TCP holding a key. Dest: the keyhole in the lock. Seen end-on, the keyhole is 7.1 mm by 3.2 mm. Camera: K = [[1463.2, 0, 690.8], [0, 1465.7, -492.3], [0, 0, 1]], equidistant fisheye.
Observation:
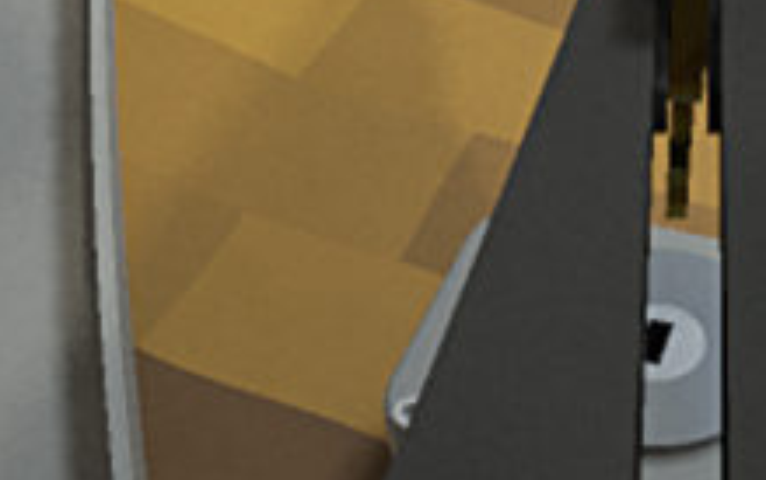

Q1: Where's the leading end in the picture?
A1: (676, 213)

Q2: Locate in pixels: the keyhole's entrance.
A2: (654, 341)

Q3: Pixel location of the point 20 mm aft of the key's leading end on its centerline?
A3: (683, 83)

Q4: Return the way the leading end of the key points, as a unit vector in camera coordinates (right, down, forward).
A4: [-0.05, 0.96, 0.27]

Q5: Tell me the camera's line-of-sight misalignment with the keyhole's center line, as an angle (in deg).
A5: 37

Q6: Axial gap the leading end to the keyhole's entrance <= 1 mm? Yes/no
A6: no

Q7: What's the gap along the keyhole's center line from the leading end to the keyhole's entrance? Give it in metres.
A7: 0.0185 m

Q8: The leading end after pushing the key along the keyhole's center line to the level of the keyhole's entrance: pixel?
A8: (674, 307)

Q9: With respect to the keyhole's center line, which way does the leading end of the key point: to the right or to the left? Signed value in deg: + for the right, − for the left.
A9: -1

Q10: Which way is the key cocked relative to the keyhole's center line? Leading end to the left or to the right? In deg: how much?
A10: 1° left

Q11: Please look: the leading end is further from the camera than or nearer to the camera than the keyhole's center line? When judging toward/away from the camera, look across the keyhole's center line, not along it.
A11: further

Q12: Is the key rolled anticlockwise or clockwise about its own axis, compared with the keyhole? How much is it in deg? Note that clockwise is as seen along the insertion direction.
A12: 14° anticlockwise

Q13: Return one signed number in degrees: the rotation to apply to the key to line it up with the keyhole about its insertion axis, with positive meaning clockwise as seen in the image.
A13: 14

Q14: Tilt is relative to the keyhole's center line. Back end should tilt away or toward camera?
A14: toward
